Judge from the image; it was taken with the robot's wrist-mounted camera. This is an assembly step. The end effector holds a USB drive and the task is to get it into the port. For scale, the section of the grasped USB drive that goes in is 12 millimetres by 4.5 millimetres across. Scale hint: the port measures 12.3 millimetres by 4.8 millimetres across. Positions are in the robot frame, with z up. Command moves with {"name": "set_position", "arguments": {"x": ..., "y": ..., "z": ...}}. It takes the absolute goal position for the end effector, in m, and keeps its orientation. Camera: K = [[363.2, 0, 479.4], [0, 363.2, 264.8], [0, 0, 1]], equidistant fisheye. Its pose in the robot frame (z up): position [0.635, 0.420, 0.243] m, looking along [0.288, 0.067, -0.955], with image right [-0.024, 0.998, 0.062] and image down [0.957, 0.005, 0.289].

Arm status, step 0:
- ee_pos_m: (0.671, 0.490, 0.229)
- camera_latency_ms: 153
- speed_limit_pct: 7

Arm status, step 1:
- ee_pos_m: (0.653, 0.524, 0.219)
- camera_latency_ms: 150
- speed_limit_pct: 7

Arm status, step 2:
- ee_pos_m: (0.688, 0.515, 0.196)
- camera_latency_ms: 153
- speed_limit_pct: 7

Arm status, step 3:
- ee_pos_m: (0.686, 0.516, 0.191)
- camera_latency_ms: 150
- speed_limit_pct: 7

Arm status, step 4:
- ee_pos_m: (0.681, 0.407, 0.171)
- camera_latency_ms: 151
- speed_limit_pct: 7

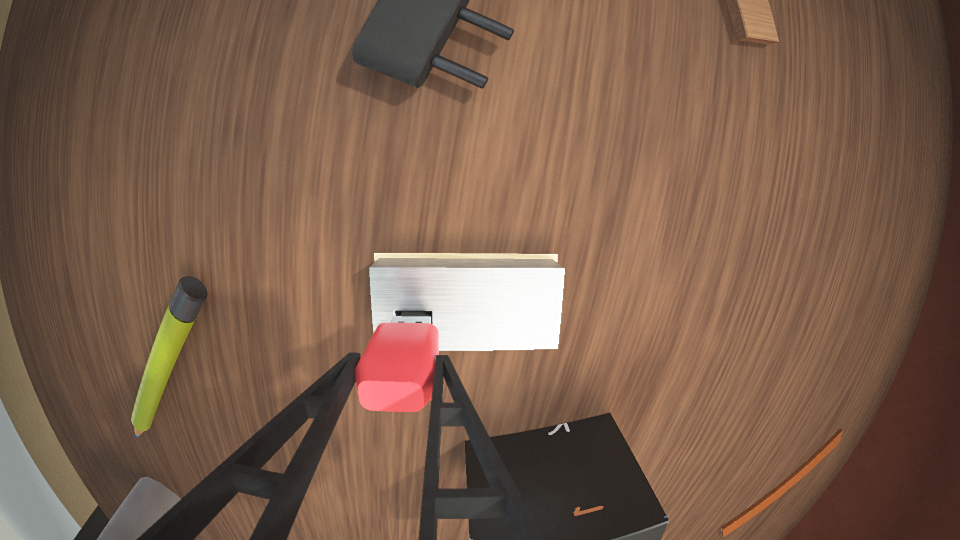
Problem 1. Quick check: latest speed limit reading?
7%
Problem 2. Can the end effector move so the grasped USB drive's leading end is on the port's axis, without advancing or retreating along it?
{"name": "set_position", "arguments": {"x": 0.681, "y": 0.407, "z": 0.171}}
